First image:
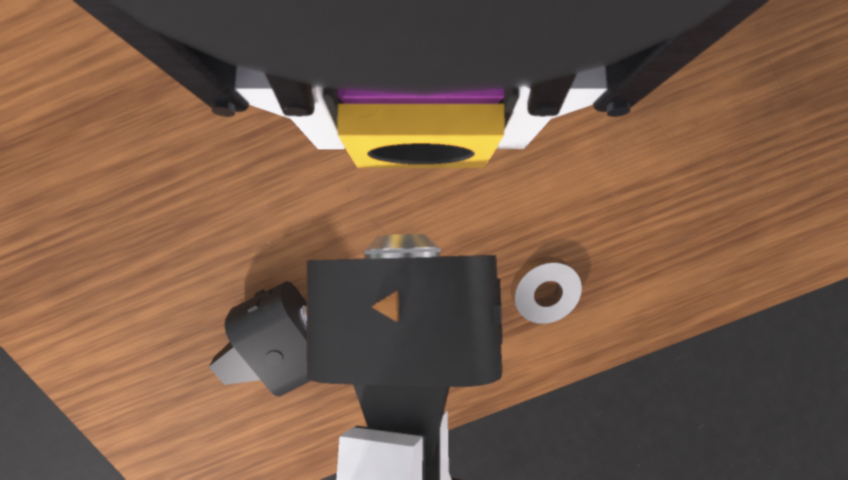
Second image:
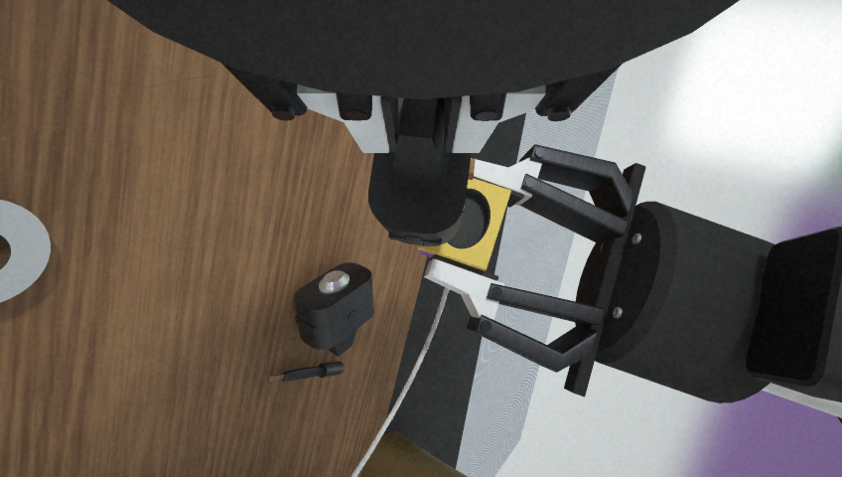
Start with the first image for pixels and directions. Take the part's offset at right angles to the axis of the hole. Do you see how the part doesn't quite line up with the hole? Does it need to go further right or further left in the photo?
It needs to go further right.

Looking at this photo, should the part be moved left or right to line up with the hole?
It should be moved right.

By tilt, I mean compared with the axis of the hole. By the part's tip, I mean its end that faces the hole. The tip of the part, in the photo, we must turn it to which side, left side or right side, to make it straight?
right

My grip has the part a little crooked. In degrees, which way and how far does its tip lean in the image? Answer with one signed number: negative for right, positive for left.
2°

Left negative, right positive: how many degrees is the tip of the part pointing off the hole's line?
-2°

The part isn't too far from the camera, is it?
Yes, it is.

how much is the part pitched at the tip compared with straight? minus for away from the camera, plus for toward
+2°

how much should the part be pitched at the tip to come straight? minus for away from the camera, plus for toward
-2°
